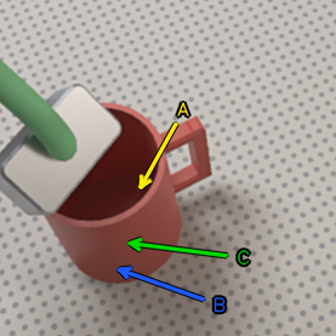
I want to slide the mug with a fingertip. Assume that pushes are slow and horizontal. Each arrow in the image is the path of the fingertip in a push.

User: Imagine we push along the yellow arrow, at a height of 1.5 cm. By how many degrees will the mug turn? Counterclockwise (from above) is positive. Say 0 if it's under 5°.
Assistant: 0
